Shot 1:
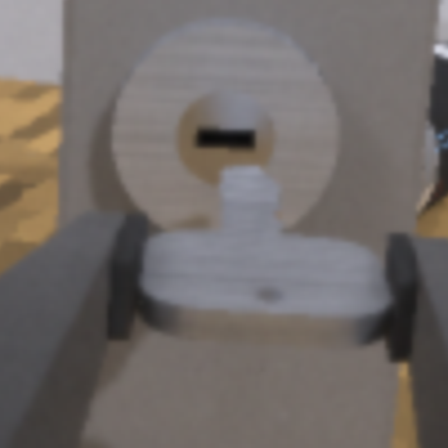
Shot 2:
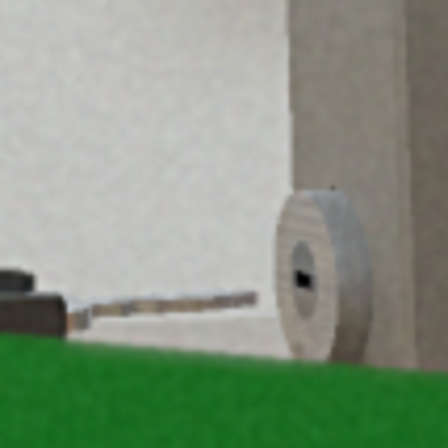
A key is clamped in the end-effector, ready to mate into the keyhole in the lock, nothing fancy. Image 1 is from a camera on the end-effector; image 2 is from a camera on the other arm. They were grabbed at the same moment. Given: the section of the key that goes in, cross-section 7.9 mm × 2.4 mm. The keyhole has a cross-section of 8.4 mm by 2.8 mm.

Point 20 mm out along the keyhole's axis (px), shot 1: [227, 176]
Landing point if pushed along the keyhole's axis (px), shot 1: [247, 154]
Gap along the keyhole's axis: 10.5 mm
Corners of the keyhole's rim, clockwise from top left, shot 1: [196, 127], [256, 130], [254, 150], [195, 146]
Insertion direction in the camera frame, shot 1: [0.00, -0.32, 0.95]
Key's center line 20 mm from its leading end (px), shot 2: [147, 305]
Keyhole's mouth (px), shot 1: [225, 138]
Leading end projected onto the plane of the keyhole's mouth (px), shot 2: [310, 294]
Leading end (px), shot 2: [255, 298]
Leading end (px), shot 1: [250, 173]
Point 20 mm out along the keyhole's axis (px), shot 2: [198, 287]
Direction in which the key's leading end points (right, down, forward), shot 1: [0.00, -0.32, 0.95]
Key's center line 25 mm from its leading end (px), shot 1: [256, 229]

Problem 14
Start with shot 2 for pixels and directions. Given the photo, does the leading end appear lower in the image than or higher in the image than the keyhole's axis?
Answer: Lower

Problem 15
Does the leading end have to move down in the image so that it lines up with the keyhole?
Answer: No
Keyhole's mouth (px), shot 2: [303, 280]
